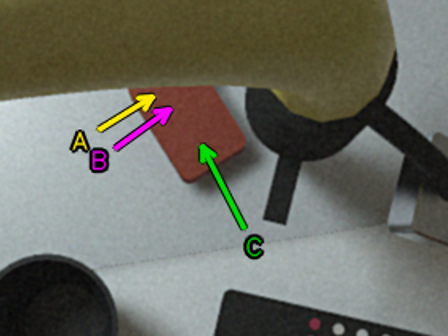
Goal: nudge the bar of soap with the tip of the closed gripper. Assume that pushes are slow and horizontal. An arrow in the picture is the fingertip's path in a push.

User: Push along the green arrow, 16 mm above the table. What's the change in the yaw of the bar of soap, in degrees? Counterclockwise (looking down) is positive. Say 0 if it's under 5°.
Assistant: 0
